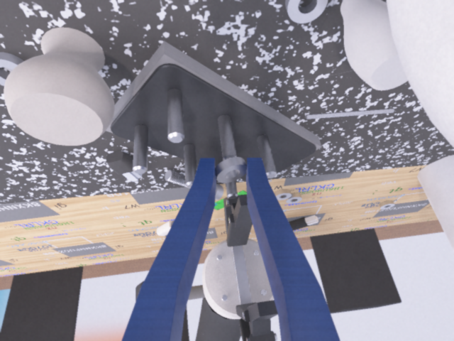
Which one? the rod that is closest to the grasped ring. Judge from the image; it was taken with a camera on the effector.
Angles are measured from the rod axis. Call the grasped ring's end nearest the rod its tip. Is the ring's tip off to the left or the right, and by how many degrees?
The left, 12°
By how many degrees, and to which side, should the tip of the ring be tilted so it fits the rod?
12° to the right
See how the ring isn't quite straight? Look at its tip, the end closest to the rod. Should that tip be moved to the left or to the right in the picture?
Right
